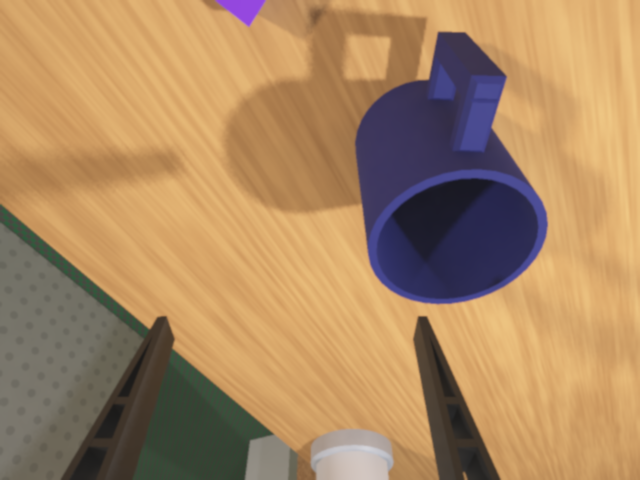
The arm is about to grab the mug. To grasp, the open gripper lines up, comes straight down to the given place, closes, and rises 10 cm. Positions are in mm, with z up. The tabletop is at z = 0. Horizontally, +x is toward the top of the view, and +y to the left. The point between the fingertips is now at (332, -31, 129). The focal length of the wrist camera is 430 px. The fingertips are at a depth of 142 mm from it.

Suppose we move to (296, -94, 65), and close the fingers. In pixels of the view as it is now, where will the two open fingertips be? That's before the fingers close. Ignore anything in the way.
(348, 270) and (511, 270)

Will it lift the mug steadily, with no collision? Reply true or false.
false
